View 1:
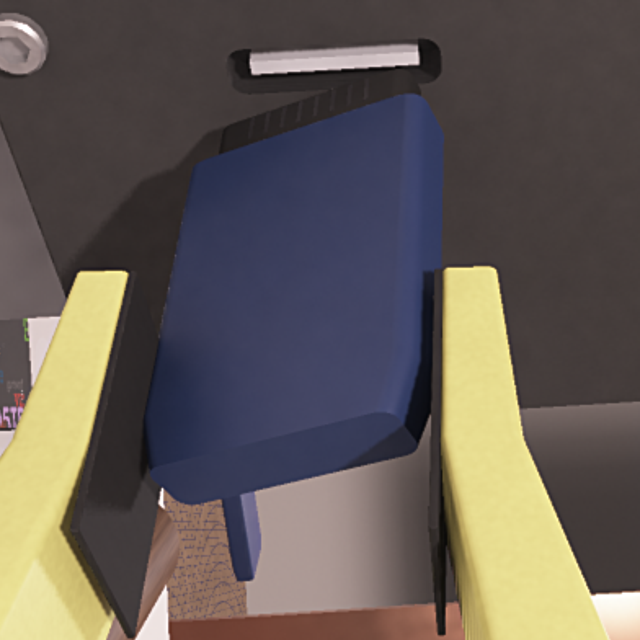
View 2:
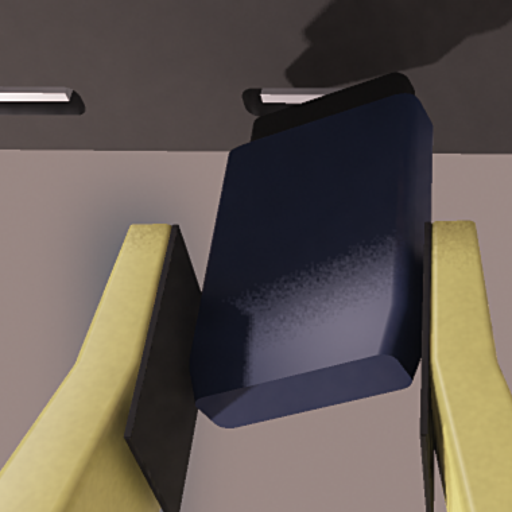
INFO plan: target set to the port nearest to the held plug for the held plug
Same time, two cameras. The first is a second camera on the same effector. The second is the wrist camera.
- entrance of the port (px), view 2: (326,103)
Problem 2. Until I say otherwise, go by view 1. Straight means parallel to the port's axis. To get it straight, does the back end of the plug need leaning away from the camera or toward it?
Toward the camera
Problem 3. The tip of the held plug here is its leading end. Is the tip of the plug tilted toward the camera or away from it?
toward
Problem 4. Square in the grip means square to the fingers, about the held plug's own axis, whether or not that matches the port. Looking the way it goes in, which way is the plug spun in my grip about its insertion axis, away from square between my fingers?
Counterclockwise
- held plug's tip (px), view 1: (320,113)
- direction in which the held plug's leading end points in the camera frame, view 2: [0.00, -0.80, 0.60]
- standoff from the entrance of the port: 4 mm
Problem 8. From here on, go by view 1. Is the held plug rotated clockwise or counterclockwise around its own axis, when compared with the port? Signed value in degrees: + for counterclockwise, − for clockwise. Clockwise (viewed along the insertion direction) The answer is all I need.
+20
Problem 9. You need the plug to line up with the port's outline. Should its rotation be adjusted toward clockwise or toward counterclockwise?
It should be adjusted toward clockwise.
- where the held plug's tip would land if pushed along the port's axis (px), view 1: (321,92)
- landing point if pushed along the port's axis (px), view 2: (336,86)
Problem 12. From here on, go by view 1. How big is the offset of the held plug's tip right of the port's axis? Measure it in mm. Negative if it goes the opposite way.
-1
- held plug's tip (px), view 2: (332,108)
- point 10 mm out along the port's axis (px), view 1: (332,116)
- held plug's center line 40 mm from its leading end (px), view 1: (289,389)
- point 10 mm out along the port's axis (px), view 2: (318,155)
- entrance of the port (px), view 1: (334,66)
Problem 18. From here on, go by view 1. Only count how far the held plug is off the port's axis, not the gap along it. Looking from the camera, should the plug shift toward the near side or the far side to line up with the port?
Near side
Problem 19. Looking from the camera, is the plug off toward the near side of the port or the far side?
Far side
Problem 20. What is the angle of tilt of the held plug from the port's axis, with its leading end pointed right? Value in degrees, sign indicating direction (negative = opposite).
+2
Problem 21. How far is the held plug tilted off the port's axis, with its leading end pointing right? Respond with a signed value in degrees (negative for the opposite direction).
+2
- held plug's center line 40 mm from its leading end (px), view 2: (308,335)
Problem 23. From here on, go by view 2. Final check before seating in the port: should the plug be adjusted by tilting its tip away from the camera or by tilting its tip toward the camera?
It should be adjusted by tilting its tip 6° toward the camera.
